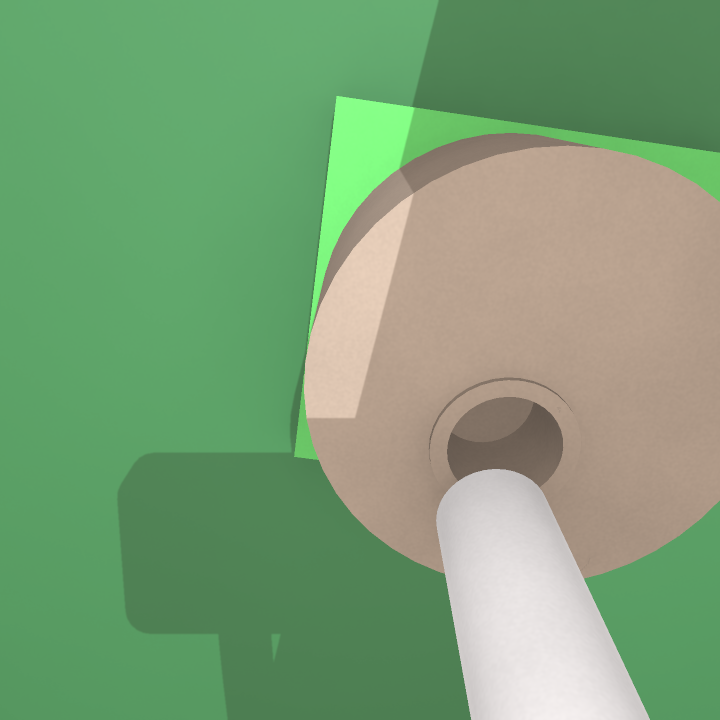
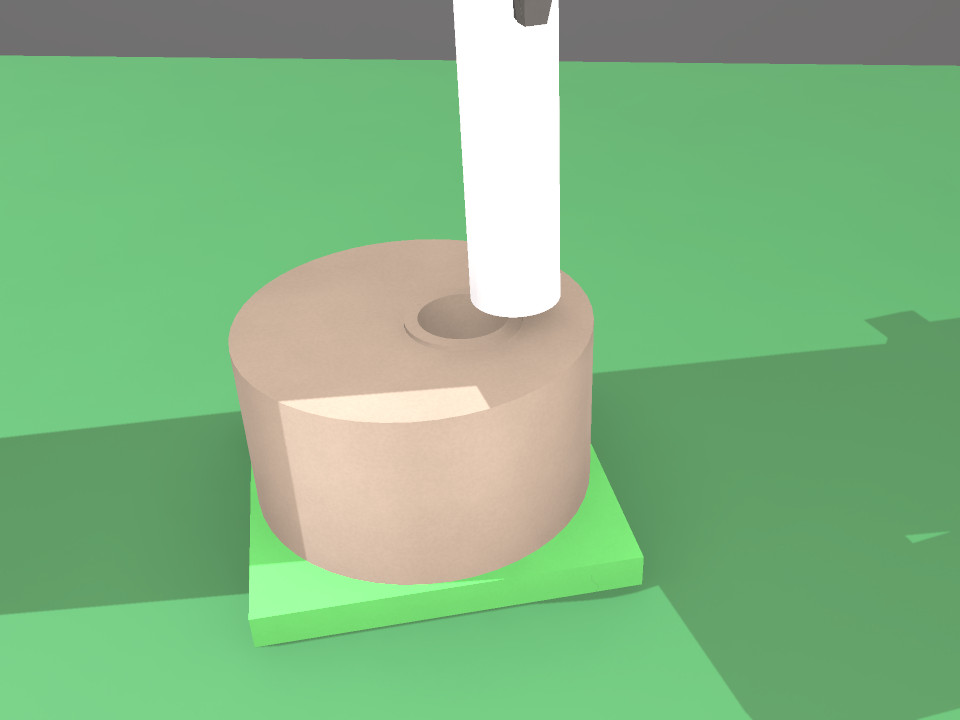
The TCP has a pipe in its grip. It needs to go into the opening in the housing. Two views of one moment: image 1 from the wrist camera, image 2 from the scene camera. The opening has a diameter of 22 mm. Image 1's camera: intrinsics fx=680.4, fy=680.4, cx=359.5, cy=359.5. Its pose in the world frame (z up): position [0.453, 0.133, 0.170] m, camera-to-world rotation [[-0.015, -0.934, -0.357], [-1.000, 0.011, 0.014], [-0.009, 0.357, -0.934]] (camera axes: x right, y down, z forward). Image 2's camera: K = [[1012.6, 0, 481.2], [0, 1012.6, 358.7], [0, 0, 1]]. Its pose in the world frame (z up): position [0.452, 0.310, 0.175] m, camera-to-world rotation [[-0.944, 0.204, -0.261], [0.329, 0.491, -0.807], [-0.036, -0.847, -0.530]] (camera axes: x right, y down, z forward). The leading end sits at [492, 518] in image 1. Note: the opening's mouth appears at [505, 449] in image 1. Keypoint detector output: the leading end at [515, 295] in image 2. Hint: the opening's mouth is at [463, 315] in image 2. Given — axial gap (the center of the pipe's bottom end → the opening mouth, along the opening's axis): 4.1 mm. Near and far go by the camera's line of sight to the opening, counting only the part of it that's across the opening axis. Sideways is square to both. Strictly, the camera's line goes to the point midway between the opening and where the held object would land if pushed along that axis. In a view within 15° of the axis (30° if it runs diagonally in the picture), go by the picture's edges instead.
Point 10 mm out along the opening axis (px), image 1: [515, 477]
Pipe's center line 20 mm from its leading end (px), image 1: [514, 588]
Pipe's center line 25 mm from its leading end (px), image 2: [512, 197]
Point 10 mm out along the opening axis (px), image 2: [461, 278]
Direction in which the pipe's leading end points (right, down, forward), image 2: [0.05, 0.85, 0.53]
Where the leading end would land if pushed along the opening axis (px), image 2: [515, 310]
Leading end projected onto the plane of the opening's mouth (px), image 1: [488, 506]

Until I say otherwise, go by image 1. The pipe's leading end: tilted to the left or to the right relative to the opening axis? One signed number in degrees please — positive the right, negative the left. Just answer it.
-1

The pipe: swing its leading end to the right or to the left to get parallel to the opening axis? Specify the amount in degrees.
1° right

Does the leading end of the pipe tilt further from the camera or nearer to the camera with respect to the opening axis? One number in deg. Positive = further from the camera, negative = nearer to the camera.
0

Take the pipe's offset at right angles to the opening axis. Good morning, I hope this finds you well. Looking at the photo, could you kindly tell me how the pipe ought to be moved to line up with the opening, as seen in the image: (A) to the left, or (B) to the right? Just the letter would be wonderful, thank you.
B

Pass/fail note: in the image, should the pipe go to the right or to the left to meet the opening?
To the right

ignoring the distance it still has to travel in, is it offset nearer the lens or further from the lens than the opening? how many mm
further from the lens, 11 mm

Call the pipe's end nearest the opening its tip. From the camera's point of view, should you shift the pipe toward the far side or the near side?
The near side

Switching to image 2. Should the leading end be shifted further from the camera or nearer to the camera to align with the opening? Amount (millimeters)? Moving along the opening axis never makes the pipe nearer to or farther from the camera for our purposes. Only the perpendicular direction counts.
2 mm nearer

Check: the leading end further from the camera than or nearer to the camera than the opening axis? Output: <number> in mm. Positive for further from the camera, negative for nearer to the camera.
2
